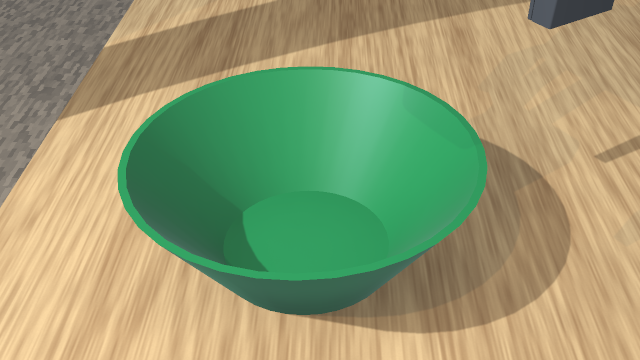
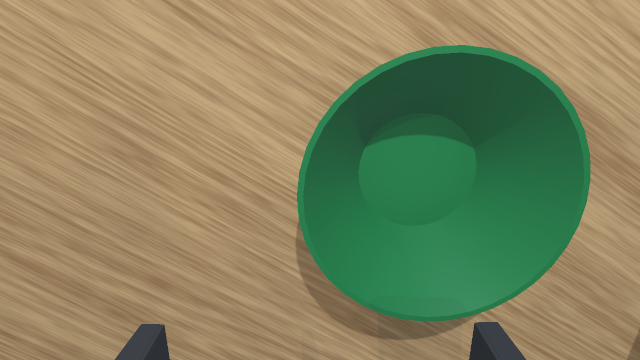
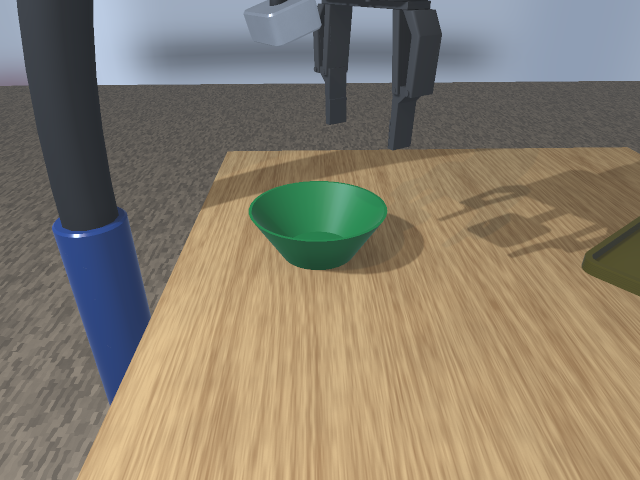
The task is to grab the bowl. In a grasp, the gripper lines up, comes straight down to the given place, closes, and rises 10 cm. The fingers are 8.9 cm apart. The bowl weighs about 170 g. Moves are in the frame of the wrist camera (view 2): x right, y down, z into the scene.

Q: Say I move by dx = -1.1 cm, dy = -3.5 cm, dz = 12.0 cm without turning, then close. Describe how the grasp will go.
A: It swings in the fingers, since they grip too far from its center of mass.

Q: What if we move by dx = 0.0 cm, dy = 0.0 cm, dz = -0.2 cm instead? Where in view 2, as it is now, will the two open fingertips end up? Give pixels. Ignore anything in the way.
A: (167, 356) and (472, 354)

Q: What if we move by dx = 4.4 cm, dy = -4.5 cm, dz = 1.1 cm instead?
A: (317, 199) and (589, 198)
